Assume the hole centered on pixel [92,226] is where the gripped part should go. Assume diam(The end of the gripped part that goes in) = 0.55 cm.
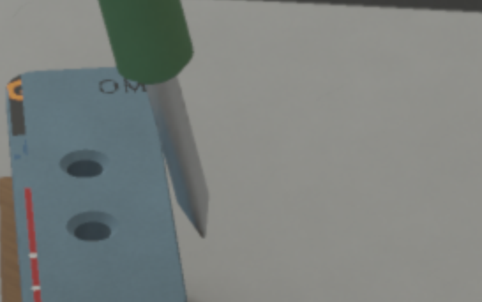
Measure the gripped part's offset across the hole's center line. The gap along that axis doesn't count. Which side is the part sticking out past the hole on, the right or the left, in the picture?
right

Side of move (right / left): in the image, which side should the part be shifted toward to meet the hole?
Left

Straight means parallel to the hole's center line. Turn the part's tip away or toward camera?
toward

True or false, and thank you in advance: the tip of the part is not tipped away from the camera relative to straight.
False

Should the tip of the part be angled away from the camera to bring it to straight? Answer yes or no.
no

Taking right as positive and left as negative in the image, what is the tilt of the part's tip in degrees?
13°

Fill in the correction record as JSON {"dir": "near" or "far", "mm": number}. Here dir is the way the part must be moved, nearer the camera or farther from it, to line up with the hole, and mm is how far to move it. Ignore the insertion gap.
{"dir": "far", "mm": 6}
